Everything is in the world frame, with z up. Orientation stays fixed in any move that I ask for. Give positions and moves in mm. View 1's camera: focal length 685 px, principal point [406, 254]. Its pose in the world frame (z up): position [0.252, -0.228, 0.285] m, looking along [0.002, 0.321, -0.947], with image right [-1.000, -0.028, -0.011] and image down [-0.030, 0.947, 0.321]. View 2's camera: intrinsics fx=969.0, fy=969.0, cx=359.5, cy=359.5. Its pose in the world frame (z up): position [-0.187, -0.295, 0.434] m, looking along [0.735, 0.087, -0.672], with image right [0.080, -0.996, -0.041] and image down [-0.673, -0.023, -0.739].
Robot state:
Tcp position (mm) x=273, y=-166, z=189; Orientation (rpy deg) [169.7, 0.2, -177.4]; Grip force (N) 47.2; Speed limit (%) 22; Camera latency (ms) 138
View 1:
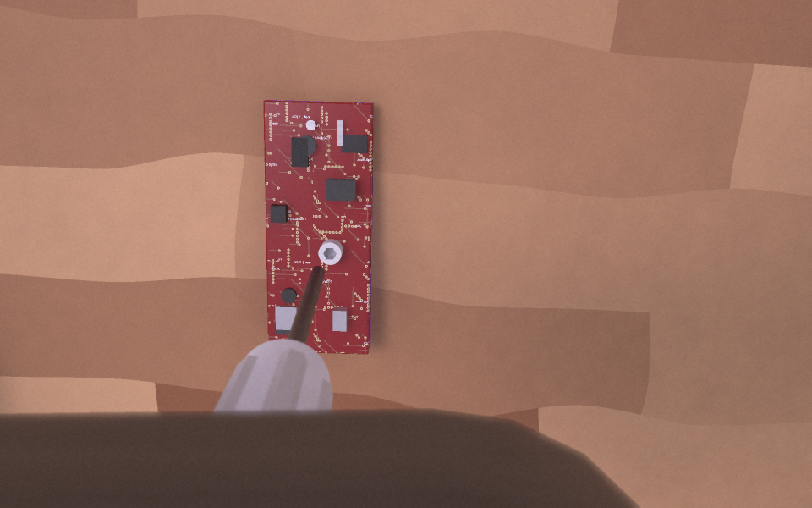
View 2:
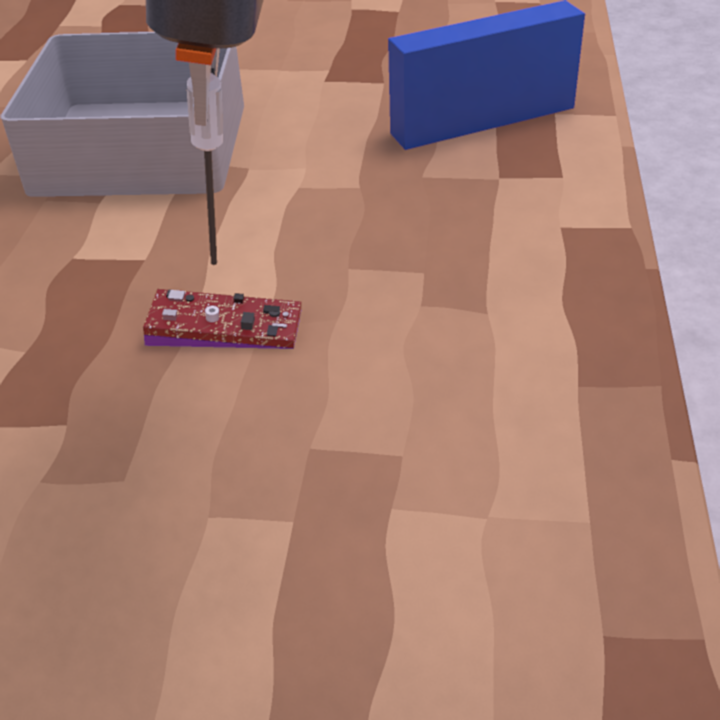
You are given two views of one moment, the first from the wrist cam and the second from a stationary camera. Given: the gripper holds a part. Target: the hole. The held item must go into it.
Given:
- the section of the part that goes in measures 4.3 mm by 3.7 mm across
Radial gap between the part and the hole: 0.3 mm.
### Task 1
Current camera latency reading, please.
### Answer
138 ms

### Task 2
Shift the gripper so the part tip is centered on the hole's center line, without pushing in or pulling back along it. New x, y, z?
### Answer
x=274, y=-162, z=189

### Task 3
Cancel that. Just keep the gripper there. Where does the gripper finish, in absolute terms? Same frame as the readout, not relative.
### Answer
x=273, y=-166, z=189
